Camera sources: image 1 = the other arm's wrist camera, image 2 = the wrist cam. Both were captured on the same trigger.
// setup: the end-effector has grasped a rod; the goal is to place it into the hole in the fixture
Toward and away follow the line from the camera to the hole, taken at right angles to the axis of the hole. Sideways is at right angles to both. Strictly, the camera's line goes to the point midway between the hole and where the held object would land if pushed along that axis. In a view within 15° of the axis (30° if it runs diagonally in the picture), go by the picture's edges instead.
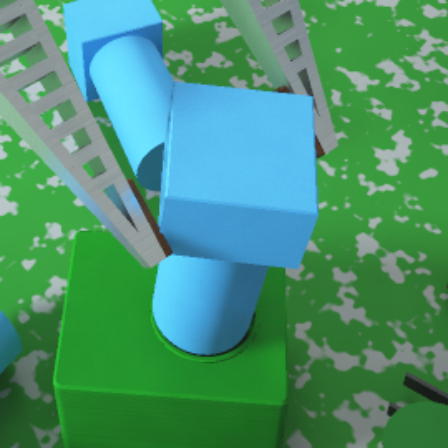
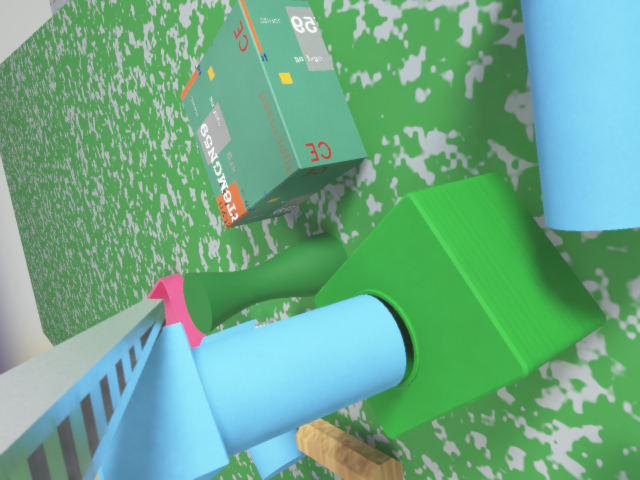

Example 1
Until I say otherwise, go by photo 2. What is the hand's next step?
Tilt the rod's tail end 4° toward the bottom of the picture and 7° to the near side, pivoting on its tip. Shift the rod 1.0 mm to the far side. Then guide it straight in.
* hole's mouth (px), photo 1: (204, 311)
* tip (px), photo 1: (201, 307)
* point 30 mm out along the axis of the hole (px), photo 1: (206, 256)
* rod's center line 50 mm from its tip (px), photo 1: (222, 222)
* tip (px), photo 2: (375, 340)
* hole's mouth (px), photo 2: (378, 339)
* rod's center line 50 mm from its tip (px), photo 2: (231, 393)
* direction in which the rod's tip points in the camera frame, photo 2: [0.86, -0.21, 0.47]
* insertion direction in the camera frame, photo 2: [0.79, -0.22, 0.58]
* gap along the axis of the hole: 2.2 mm
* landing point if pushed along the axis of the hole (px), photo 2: (380, 338)
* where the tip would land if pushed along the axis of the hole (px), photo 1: (201, 311)
